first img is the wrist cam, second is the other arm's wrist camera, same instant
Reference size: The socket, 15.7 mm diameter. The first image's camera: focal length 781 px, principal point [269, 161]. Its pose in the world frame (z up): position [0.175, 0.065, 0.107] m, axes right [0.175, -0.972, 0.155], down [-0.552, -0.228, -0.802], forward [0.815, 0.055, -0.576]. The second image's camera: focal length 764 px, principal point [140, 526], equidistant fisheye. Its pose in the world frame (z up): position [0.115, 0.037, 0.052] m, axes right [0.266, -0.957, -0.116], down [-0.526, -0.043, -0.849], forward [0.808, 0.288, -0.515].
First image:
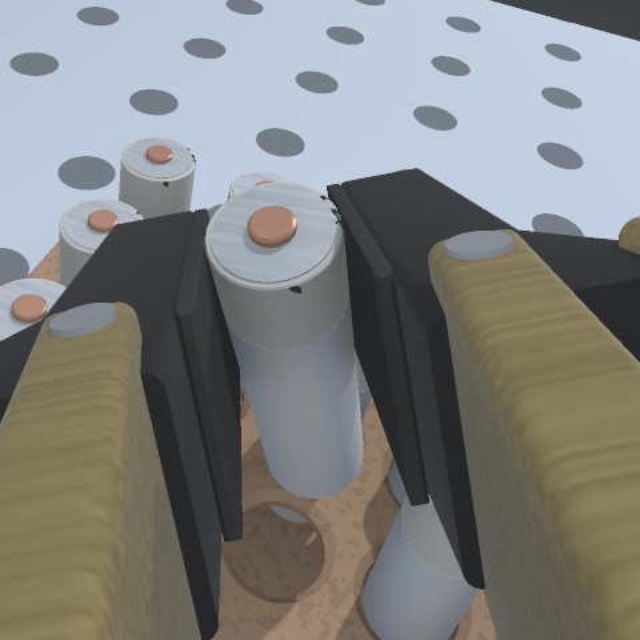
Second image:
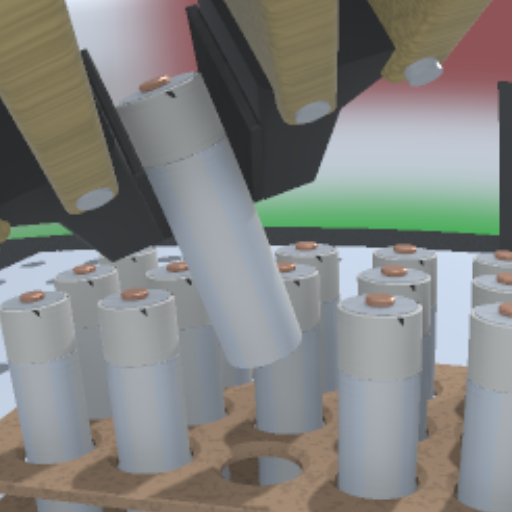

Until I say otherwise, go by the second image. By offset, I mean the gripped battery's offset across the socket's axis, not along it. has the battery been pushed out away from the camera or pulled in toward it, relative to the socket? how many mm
pushed out away from the camera, 2 mm
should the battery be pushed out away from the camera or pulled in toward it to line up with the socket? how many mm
pulled in toward the camera, 2 mm
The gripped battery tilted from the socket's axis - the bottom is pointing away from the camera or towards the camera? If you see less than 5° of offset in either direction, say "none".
away
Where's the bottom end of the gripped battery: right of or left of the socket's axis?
right
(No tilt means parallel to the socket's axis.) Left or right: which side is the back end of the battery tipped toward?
Left
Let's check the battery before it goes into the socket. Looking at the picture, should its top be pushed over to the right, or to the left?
Right
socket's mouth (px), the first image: [278, 542]
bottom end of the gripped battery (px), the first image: [314, 450]
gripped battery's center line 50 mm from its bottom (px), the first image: [272, 230]
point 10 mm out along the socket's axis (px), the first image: [288, 508]
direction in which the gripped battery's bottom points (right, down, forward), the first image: [0.13, 0.71, 0.70]
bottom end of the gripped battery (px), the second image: [264, 347]
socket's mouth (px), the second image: [261, 461]
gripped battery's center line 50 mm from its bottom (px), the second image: [156, 87]
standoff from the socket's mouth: 22 mm
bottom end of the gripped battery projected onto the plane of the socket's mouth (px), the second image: [270, 456]
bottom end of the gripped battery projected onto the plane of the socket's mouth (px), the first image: [289, 529]
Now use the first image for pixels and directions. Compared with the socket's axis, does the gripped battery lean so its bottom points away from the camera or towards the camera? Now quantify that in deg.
away, 14°
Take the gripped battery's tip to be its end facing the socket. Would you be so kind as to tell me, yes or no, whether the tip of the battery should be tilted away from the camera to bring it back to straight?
No
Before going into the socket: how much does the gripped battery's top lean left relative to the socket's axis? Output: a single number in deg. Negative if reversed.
+13
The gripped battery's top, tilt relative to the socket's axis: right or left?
left
